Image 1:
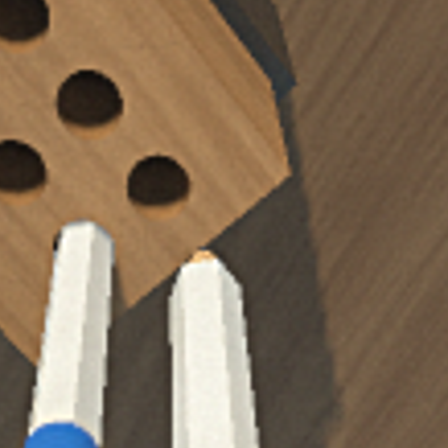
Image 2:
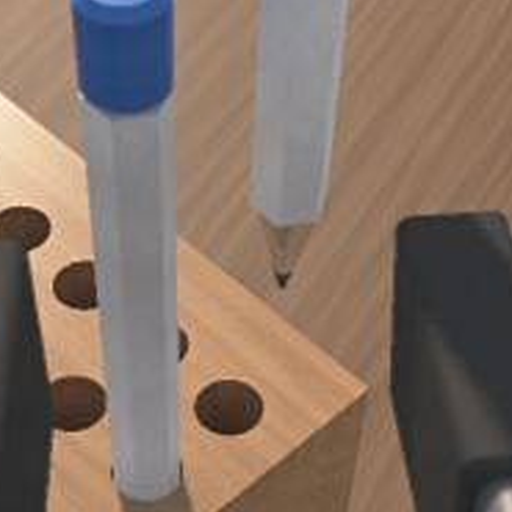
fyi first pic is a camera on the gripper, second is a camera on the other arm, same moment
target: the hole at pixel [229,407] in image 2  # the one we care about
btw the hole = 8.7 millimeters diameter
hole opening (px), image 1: (158, 188)
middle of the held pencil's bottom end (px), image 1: (202, 249)
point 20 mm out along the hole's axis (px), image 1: (158, 240)
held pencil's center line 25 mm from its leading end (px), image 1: (207, 331)
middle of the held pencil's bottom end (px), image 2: (281, 286)
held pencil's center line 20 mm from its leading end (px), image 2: (292, 154)
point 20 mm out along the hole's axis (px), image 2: (232, 303)
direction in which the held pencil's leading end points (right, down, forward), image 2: [-0.04, 0.58, 0.82]
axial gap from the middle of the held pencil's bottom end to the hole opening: 22.7 mm
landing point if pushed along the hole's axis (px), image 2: (272, 405)
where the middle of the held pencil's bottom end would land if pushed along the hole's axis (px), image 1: (198, 189)
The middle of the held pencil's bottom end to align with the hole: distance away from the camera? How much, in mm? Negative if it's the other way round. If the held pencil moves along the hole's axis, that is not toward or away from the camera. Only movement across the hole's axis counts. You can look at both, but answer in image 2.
-0.6
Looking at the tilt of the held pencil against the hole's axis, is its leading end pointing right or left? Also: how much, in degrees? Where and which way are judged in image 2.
0°
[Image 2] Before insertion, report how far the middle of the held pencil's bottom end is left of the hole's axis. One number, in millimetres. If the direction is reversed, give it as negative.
-5.4
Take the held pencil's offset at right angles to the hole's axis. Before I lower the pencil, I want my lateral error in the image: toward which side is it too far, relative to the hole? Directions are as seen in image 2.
The right.
